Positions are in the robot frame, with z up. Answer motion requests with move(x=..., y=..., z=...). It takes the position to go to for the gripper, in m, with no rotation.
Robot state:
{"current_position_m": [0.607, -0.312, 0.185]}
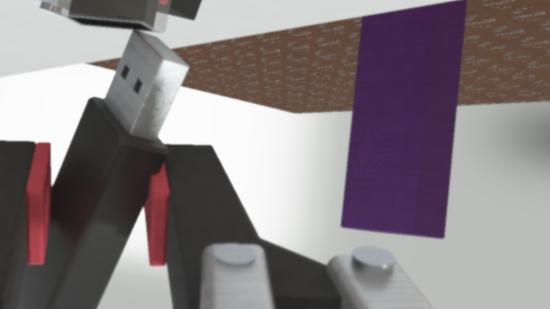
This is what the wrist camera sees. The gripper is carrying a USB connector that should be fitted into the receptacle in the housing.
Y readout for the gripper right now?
-0.312 m

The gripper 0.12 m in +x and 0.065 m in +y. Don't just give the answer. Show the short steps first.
Now at [0.607, -0.312, 0.185]
Move by [0.120, 0.065, 0.000]
x: 0.607 + 0.120 = 0.727
y: -0.312 + 0.065 = -0.247
z: 0.185 + 0.000 = 0.185
So: move(x=0.727, y=-0.247, z=0.185)
